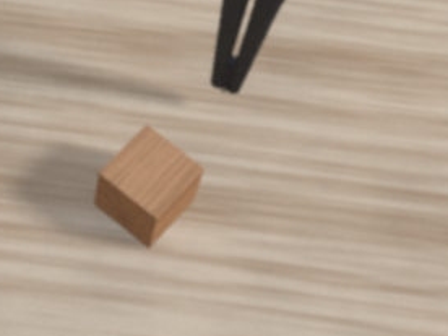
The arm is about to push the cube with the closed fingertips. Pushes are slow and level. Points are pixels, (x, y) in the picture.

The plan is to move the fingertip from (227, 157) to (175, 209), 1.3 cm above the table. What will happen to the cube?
It slides, and turns clockwise by about 35° (seen from above).
